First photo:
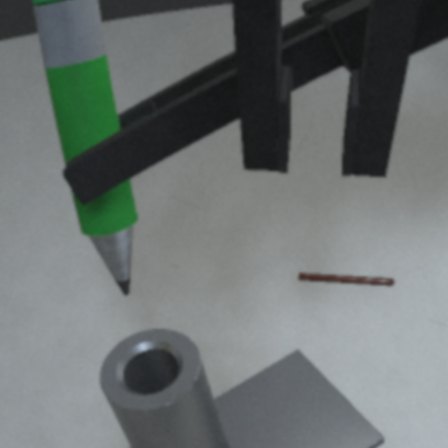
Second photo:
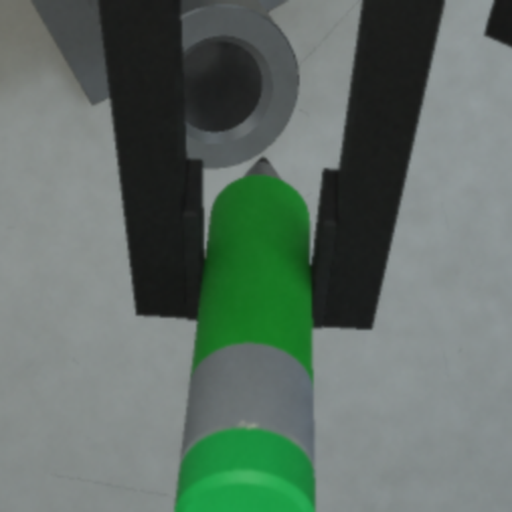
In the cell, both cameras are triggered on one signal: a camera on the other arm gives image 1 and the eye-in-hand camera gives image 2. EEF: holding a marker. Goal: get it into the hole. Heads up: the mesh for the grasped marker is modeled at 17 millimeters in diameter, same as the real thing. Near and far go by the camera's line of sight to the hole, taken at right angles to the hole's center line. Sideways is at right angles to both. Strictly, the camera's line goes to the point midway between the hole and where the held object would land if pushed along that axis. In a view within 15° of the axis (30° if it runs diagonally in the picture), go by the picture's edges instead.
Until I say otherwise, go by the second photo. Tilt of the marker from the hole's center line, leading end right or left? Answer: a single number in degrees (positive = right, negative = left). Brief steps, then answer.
Leading end at [263, 161]
50 mm back along its center line: [255, 311]
If it were straight, that would be at [353, 312]
The difference has a component of 82.5 px left
At about 6.56 px/mm, that's 82.5 / 6.56 = 12.6 mm
Its rear end leans asin(12.6 / 50) = 15° that way, so its leading end points right
=> +15
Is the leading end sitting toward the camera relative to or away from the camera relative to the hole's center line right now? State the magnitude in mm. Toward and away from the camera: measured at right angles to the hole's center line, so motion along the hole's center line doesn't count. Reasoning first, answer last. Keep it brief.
The second photo: leading end at [263, 161], hole at [220, 91]
The first photo: leading end at [126, 294], hole at [149, 367]
Let g be the gap along the axis, d the offset away from the second photo's camera, and s the offset to the right in the second photo
s ≈ 0.3 mm
In the second photo it looks 14.2 mm out along the axis: 0.46 g + 0.89 d = 14.2
In the first photo it looks 22.6 mm out along the axis: 0.67 g - 0.2 d - 0.72 s = 22.6
Solving: g = 33.6 mm, d = -1.4 mm
=> 1.4 mm toward
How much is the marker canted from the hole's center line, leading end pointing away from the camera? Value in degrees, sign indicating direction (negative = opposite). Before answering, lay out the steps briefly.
Leading end at [263, 161]
50 mm back along its center line: [255, 311]
If it were straight, that would be at [353, 312]
The difference has a component of 42.9 px toward the camera
At about 5.12 px/mm, that's 42.9 / 5.12 = 8.4 mm
Its rear end leans asin(8.4 / 50) = 10° that way, so its leading end points away from the camera
=> +10
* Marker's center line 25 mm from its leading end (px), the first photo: [107, 216]
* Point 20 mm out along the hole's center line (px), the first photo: [133, 327]
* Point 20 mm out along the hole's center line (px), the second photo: [245, 135]
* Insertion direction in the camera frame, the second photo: [-0.32, -0.68, 0.66]
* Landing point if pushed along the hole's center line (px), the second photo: [218, 85]
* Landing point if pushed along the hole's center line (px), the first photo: [153, 365]
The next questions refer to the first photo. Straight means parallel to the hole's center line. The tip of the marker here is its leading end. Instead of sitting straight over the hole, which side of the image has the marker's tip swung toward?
Left
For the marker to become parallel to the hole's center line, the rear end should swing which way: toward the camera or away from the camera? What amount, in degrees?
17 degrees toward
